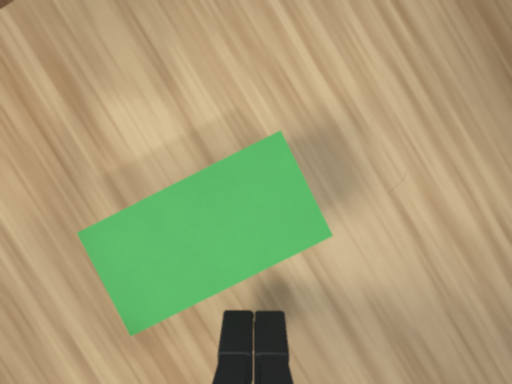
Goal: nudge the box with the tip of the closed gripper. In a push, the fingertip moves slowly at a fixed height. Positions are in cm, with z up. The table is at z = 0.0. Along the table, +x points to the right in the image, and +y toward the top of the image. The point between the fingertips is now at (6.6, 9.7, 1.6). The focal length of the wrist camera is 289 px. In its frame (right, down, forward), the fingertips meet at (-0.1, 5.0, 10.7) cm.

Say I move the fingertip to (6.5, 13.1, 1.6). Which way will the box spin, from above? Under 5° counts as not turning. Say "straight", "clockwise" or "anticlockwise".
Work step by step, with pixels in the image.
The push goes from (253, 327) to (249, 234).
In the image, it goes mostly up.
The center of mass is at (214, 224).
The push's line passes right of the center of mass.
Pushing up, right of the center of mass, turns it counterclockwise.
Answer: anticlockwise

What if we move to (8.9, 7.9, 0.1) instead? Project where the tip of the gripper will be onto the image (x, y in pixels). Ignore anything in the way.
(308, 350)

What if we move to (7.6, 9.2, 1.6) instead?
(279, 341)

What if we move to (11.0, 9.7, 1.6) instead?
(371, 327)
